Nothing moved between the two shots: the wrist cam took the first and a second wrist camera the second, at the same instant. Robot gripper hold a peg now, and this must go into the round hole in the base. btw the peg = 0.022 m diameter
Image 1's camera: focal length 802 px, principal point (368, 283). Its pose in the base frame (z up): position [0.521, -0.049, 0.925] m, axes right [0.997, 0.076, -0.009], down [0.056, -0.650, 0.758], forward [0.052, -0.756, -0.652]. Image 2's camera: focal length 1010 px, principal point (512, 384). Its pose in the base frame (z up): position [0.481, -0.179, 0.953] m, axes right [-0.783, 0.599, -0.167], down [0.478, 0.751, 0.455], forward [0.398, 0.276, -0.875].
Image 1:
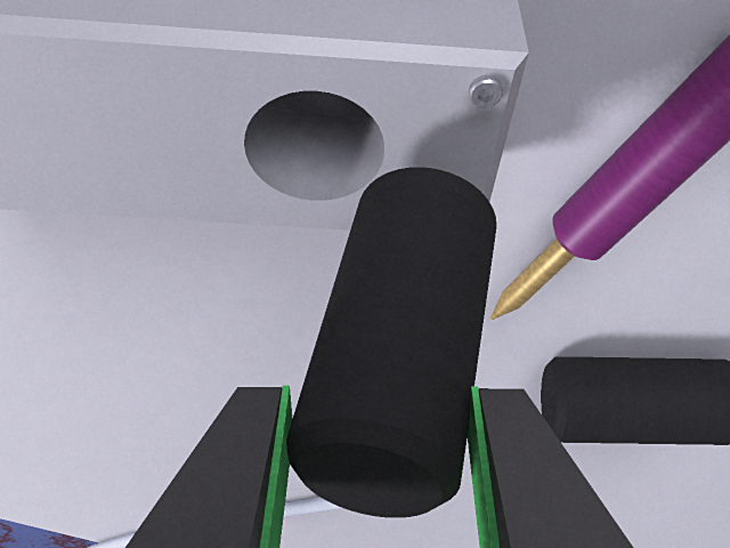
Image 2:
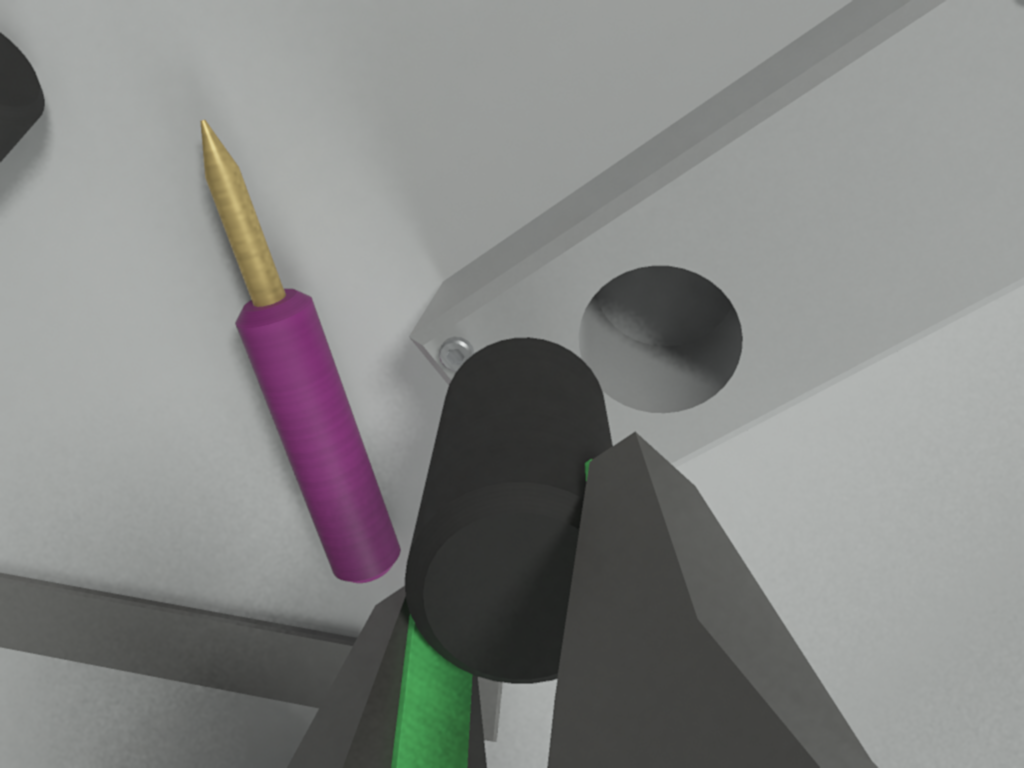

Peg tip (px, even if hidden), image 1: (428, 212)
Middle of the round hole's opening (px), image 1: (314, 149)
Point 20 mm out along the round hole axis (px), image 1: (307, 239)
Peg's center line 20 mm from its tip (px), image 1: (407, 308)
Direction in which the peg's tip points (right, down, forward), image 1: [0.20, -0.74, 0.64]
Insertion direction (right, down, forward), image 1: [0.01, -0.76, 0.65]
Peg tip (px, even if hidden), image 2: (524, 409)
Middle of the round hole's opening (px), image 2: (659, 341)
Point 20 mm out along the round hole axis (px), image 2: (653, 411)
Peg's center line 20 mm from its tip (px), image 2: (523, 471)
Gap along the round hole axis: 8.3 mm
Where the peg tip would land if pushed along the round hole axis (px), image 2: (533, 381)
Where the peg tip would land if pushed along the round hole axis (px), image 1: (426, 177)

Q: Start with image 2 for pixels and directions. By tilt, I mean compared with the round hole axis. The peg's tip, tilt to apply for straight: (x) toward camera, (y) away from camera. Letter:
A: x

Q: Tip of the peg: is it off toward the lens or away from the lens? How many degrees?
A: Away from the lens, 8°

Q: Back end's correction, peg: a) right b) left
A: b

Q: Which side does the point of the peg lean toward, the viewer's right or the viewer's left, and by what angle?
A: The viewer's left, 7°

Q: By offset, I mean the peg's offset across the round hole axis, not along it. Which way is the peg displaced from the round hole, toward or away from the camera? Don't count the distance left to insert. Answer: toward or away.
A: away

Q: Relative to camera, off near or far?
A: Far

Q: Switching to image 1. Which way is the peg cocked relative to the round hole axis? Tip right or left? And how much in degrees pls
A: 11 degrees right
